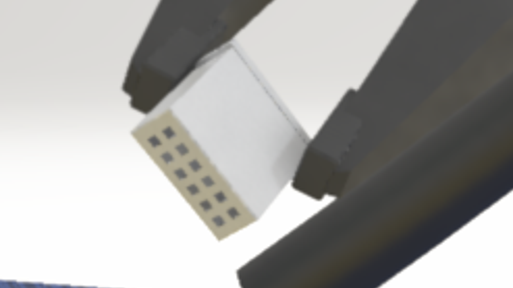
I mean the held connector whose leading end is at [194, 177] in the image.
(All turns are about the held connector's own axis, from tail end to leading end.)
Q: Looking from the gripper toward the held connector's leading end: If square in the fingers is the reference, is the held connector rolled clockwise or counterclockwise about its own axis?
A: counterclockwise
